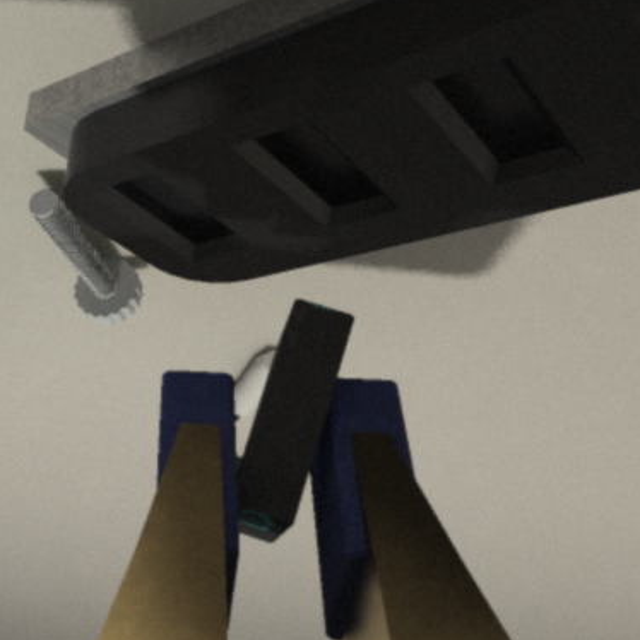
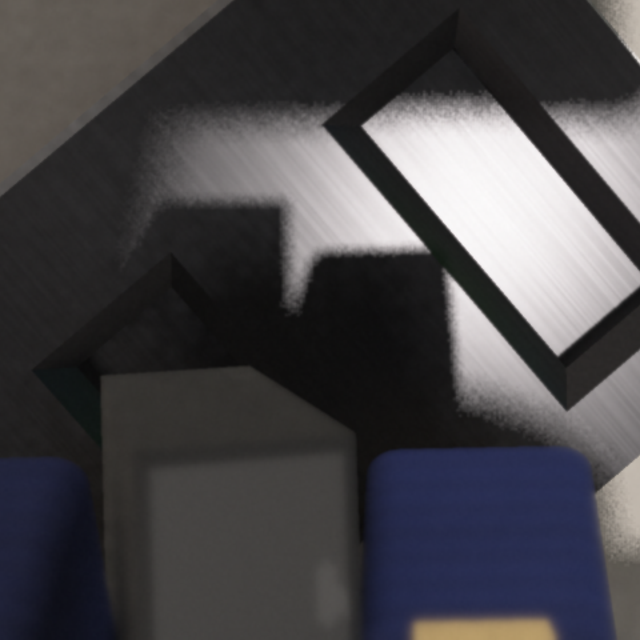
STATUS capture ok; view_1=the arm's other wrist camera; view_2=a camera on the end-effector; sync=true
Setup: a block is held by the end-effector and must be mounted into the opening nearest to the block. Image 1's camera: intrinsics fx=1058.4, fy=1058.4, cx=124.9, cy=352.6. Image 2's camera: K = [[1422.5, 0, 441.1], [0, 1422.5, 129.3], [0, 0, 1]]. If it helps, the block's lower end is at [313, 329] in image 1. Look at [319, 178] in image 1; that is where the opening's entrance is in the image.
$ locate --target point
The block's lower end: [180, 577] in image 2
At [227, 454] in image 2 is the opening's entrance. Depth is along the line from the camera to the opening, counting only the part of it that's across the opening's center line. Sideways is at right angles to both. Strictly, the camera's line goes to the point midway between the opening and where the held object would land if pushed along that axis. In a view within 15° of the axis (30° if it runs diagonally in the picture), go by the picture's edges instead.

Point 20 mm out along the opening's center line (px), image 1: [313, 302]
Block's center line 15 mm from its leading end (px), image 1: [283, 429]
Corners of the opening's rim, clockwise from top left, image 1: [250, 149], [304, 132], [383, 206], [331, 219]
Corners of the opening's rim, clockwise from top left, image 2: [71, 372], [167, 291], [380, 535], [285, 616]
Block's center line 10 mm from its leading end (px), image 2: [200, 625]
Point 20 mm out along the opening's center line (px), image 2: [194, 546]
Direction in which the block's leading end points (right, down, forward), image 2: [-0.27, 0.07, 0.96]
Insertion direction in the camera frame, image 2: [-0.05, -0.04, 1.00]
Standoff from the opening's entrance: 24.3 mm
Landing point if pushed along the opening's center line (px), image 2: [224, 458]
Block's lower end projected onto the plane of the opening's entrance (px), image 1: [321, 178]
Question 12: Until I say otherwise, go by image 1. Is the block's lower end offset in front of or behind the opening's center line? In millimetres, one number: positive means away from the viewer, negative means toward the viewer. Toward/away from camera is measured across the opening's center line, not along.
-0.2
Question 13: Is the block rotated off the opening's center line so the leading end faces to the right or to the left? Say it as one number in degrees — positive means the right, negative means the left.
13
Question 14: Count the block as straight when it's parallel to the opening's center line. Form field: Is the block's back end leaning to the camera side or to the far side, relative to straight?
The back end leans 4° to the far side.
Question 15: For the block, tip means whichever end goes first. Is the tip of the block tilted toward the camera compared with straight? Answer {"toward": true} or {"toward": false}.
{"toward": true}
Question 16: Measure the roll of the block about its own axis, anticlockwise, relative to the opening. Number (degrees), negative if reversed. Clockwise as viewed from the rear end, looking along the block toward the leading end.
-39
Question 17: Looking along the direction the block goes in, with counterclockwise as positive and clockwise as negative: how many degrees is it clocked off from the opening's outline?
-39°
